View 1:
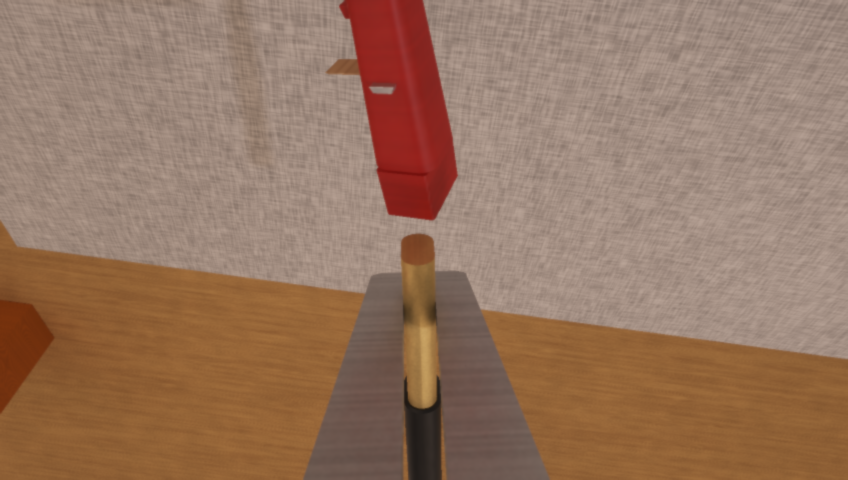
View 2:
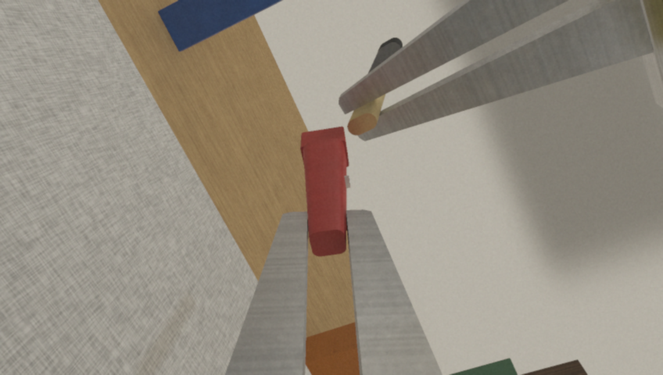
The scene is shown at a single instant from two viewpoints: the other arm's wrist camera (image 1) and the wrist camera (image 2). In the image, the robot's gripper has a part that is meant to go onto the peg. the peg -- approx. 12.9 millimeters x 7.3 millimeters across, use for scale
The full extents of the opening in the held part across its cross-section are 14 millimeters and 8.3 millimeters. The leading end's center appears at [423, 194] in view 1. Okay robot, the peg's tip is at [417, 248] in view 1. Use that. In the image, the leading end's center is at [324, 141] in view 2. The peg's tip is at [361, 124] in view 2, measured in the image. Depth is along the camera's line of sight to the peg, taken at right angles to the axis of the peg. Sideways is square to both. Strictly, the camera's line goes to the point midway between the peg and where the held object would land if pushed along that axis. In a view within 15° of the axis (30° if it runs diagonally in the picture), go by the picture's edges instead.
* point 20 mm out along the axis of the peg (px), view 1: [414, 163]
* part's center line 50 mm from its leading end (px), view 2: [327, 216]
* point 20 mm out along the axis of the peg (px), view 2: [353, 146]
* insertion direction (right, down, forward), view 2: [0.21, -0.53, 0.82]
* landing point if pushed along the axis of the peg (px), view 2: [327, 136]
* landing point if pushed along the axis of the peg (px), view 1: [424, 213]
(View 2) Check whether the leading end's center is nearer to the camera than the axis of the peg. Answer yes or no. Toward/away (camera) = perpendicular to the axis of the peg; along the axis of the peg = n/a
no
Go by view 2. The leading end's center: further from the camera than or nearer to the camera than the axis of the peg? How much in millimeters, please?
further, 11.6 mm
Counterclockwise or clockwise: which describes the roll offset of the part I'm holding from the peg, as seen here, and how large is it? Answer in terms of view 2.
Clockwise, 23°.
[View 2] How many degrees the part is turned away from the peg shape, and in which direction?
23° clockwise
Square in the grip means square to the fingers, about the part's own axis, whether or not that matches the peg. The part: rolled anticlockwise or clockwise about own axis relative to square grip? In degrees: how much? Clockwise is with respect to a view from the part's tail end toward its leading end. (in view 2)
anticlockwise, 8 deg
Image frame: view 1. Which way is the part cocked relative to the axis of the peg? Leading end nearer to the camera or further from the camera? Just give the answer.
further
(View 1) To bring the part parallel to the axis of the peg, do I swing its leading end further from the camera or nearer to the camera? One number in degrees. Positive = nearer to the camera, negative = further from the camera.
+12
